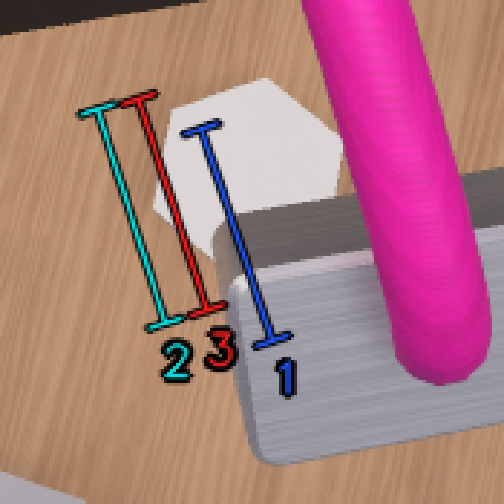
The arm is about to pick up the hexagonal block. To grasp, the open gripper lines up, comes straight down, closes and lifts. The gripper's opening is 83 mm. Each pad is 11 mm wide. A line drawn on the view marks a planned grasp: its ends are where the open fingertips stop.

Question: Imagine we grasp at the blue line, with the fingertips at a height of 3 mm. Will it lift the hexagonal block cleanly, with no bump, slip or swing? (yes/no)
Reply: no
